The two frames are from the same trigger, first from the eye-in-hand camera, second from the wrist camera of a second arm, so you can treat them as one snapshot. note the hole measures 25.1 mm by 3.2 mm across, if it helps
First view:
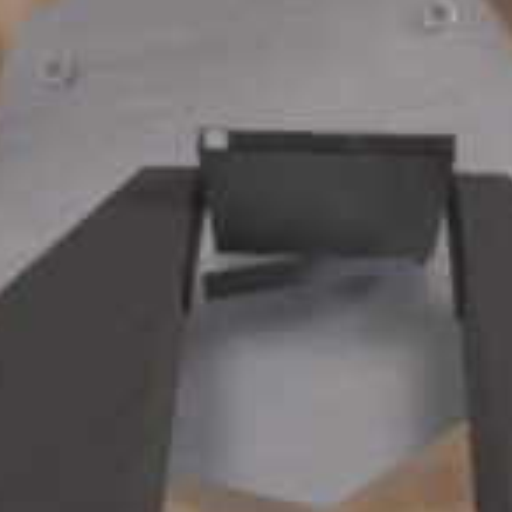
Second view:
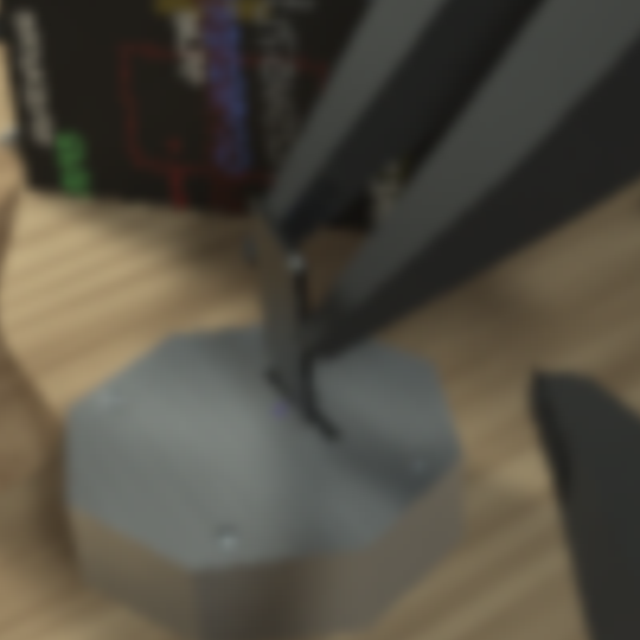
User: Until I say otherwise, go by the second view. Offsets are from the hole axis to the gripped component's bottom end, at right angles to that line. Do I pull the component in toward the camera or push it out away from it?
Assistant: Pull it in toward the camera, 0.7 mm.
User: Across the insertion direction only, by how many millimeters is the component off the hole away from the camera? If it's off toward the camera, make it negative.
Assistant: +0.7 mm
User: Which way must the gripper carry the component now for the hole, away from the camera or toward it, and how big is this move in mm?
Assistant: Toward the camera, 0.7 mm.
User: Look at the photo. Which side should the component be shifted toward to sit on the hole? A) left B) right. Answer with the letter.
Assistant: B
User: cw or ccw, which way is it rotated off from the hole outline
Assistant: cw
